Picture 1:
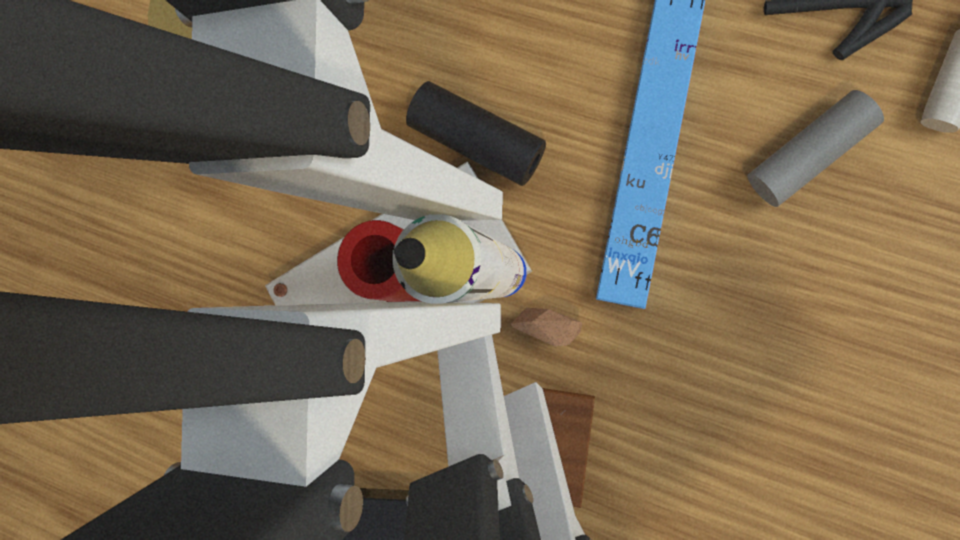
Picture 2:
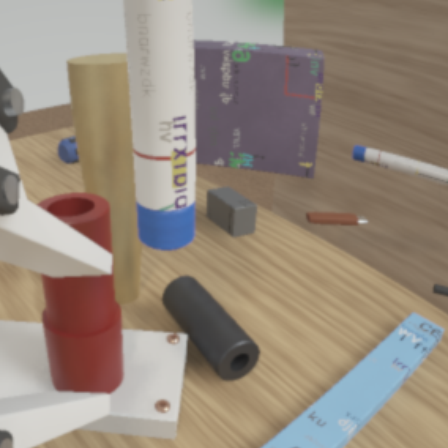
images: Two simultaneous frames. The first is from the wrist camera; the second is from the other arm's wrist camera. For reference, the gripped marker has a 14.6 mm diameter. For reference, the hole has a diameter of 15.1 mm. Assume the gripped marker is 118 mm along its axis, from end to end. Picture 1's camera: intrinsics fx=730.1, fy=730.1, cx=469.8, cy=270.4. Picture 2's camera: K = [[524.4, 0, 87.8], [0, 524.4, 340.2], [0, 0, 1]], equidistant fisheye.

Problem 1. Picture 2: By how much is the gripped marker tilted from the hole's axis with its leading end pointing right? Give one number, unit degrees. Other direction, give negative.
+1
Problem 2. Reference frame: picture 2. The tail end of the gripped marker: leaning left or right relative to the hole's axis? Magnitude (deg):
left, 1°
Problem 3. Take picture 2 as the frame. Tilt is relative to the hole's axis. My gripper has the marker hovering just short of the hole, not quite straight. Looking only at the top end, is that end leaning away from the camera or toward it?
Toward the camera.
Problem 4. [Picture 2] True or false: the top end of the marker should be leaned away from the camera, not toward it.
True
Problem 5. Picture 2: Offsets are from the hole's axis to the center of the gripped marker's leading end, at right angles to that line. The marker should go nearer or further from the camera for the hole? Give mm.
Further, 29.0 mm.
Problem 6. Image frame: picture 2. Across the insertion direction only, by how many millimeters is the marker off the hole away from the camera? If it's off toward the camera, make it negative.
-29.0 mm
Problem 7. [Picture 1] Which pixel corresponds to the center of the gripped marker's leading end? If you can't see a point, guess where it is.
(501, 271)
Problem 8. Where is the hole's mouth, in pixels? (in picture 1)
(374, 259)
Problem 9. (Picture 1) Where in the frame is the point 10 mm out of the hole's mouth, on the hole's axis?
(364, 256)
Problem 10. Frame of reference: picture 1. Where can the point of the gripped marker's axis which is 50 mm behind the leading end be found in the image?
(476, 266)
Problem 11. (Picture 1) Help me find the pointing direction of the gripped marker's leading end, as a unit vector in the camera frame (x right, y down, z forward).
[0.16, 0.02, 0.99]
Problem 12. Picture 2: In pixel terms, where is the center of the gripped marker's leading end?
(166, 238)
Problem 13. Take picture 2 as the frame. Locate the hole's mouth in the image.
(70, 206)
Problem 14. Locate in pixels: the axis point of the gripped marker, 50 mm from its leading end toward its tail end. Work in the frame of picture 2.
(159, 44)
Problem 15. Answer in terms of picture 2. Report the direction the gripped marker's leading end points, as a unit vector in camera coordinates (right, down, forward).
[0.09, 0.75, 0.65]
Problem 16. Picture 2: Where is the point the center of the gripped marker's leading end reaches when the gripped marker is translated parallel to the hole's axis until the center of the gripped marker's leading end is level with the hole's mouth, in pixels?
(166, 246)
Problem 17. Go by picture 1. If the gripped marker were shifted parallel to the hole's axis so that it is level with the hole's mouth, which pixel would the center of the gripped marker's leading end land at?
(502, 272)
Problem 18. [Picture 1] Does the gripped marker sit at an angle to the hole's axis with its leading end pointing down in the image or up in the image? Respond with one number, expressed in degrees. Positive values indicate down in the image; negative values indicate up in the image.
-3
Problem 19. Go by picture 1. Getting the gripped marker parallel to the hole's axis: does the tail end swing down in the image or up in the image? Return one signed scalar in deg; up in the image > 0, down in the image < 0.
+3
